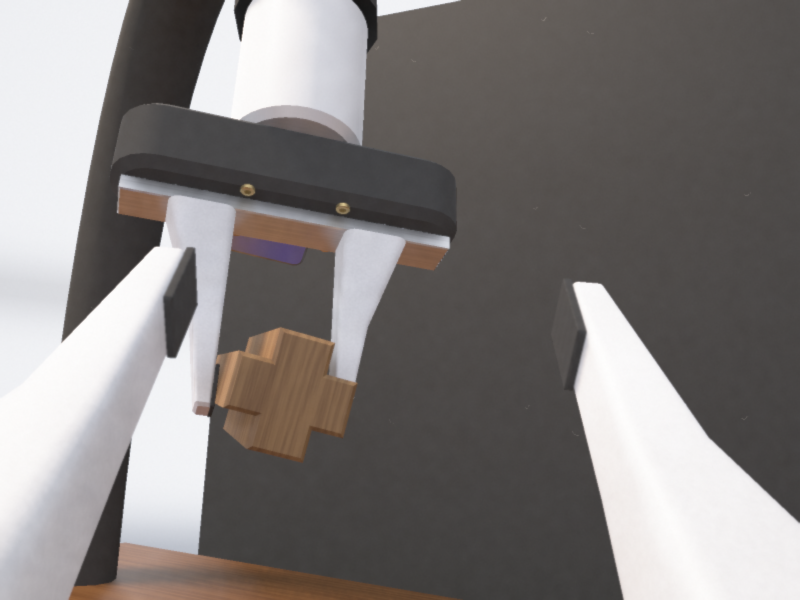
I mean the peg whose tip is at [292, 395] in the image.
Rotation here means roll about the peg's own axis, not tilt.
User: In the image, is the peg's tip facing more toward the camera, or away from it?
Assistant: Toward
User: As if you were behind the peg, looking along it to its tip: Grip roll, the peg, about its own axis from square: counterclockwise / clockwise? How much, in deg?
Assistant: 7° counterclockwise
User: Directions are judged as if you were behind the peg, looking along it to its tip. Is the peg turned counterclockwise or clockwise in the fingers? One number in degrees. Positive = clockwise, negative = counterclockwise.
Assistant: -7
